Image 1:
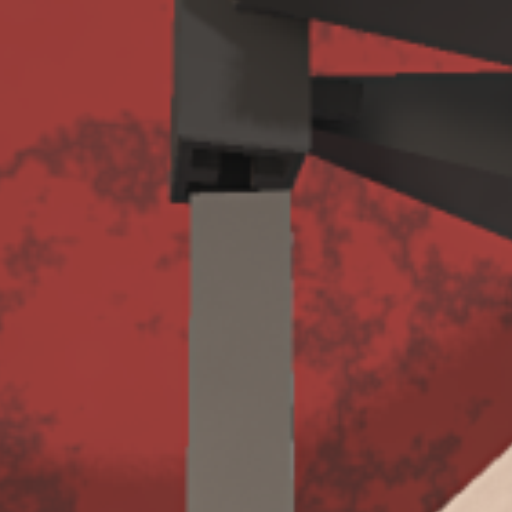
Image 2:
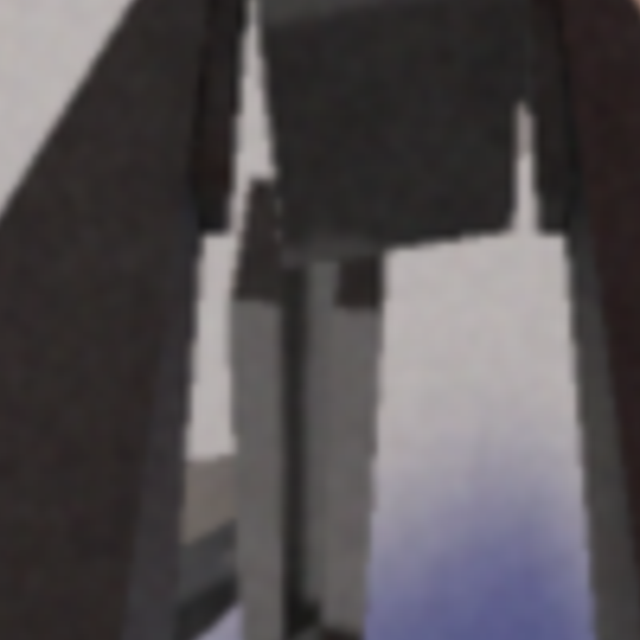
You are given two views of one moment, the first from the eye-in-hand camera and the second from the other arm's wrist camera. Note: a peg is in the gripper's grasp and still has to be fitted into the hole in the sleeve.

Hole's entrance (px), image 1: (235, 179)
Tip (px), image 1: (244, 217)
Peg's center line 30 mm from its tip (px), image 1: (244, 457)
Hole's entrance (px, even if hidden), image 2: (381, 159)
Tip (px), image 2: (312, 241)
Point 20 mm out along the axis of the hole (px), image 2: (386, 318)
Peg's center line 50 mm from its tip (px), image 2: (308, 565)
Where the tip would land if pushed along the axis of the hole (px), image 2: (307, 174)
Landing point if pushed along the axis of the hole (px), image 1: (244, 156)
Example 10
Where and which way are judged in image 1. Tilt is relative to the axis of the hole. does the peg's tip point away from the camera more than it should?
yes
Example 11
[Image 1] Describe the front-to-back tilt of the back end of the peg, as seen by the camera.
Leaning toward the camera
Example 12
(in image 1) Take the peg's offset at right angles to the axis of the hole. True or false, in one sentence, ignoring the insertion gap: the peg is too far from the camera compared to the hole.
False, it is not too far from the camera.
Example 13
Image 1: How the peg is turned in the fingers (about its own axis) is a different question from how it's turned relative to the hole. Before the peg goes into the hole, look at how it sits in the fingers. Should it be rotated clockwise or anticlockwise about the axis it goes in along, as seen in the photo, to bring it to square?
It should be rotated clockwise.
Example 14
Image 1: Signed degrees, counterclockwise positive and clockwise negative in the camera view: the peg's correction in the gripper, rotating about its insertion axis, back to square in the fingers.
-4°
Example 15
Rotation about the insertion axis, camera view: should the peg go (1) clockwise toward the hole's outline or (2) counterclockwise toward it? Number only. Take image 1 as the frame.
1
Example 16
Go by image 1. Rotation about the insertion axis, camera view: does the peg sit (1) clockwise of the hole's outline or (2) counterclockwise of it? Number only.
2
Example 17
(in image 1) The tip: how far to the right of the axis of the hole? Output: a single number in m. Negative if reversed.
0.0011
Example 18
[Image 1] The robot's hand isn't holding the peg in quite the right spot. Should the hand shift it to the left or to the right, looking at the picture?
It should shift it to the left.
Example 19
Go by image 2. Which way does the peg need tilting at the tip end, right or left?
Left
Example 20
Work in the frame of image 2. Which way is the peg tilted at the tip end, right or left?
Right
